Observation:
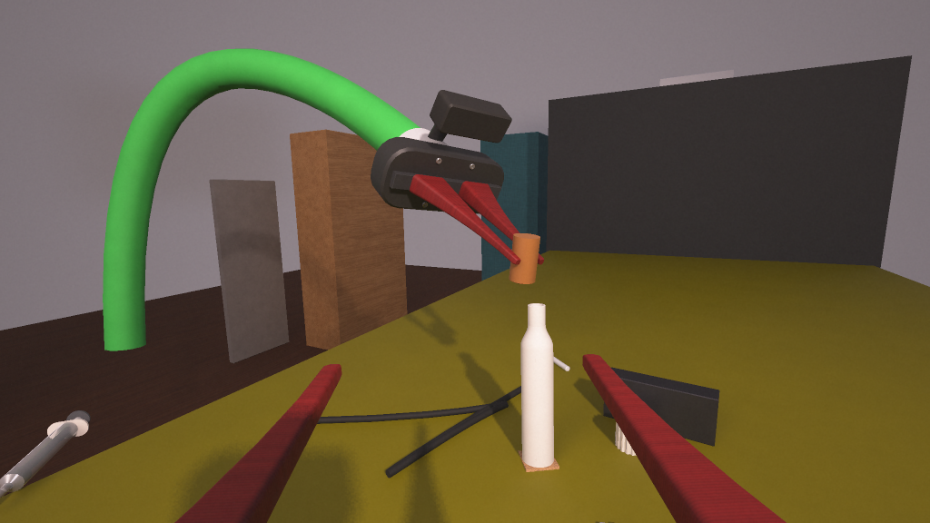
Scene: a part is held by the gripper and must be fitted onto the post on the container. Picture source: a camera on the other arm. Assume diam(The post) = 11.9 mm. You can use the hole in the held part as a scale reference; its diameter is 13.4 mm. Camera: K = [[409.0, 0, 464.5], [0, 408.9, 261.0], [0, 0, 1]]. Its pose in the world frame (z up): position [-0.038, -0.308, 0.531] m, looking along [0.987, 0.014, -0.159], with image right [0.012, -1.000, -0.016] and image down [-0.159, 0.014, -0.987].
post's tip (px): x=536, y=304
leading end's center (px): x=521, y=280
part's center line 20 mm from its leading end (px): x=525, y=252
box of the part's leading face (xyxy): [508, 276, 535, 284]
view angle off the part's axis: 73°
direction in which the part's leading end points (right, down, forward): [-0.07, 0.96, 0.26]
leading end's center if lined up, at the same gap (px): x=536, y=281
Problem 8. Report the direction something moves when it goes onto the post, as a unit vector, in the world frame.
[-0.07, -0.01, -1.00]
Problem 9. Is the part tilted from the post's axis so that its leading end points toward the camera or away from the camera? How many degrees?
away, 9°
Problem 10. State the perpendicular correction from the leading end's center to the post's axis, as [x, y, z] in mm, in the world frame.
[-5.9, -8.8, 0.5]
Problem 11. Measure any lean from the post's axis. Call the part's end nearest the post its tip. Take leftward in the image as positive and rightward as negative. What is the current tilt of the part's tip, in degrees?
7°
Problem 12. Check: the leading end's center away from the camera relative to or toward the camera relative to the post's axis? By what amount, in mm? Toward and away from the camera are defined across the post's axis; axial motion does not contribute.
Hard to tell from this view: probably between 1.0 mm away and 16.0 mm away. A closer look or another angle would help.
